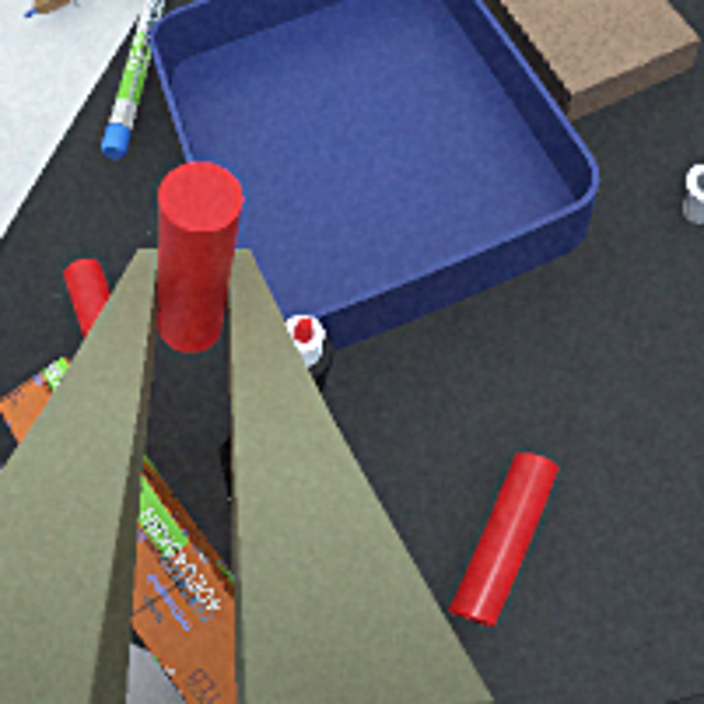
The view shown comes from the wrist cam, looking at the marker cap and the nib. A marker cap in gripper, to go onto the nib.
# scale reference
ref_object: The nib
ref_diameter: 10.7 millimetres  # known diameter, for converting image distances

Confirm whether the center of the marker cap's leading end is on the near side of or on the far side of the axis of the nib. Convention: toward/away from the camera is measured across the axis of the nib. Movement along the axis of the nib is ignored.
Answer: Near side

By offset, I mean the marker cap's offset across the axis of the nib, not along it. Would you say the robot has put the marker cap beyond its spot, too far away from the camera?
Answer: No
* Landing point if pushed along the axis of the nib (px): [190, 326]
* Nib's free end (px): [305, 322]
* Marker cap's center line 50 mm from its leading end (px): [200, 204]
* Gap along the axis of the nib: 1.3 mm
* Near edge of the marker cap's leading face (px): [185, 352]
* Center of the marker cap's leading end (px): [190, 323]

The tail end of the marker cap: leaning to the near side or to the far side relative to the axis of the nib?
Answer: Near side

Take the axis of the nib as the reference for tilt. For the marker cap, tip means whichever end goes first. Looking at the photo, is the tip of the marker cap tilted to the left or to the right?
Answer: To the left.
